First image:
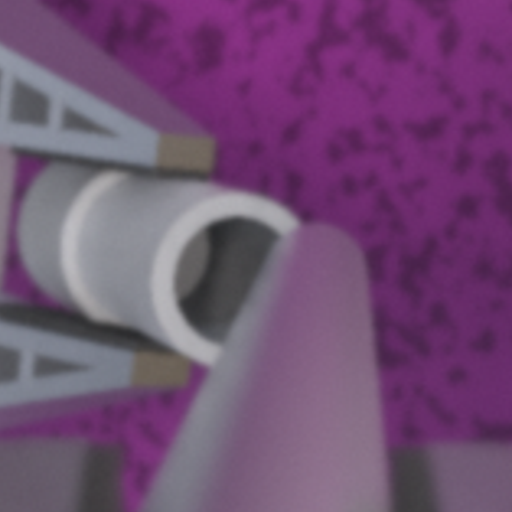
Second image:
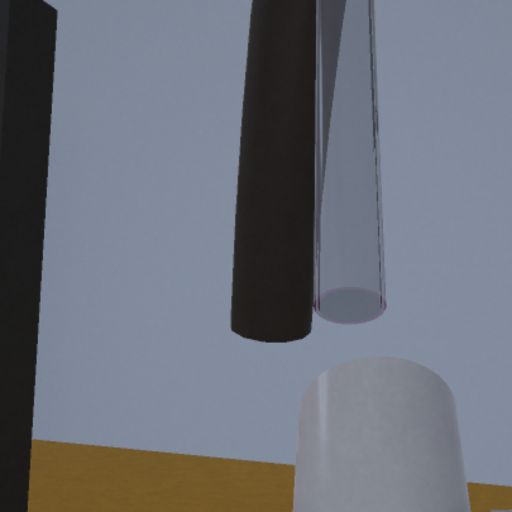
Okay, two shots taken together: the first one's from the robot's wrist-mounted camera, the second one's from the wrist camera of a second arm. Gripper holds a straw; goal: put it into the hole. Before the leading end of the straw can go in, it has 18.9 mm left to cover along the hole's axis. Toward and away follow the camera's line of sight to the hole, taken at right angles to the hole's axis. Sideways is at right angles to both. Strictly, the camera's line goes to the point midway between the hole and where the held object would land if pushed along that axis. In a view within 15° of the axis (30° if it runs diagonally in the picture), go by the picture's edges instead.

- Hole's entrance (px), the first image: (236, 281)
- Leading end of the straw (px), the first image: (315, 274)
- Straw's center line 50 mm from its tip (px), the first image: (303, 338)
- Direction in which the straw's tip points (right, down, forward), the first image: [0.07, 0.06, 1.00]
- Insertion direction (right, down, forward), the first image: [-0.27, 0.03, 0.96]
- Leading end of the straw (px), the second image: (349, 306)
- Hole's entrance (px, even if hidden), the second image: (377, 414)
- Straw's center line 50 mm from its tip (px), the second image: (345, 17)
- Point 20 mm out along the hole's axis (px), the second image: (372, 293)
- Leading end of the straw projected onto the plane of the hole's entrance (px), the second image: (350, 422)
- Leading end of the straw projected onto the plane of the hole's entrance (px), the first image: (249, 252)

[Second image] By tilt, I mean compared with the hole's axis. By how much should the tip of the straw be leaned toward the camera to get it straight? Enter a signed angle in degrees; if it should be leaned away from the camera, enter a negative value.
20°

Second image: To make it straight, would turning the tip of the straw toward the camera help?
Yes

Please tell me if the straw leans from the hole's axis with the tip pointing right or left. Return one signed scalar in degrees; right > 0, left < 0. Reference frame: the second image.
0

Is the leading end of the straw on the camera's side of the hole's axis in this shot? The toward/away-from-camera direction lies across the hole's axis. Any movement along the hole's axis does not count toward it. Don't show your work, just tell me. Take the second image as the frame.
No

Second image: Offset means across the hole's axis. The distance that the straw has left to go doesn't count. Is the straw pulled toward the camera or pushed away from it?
pushed
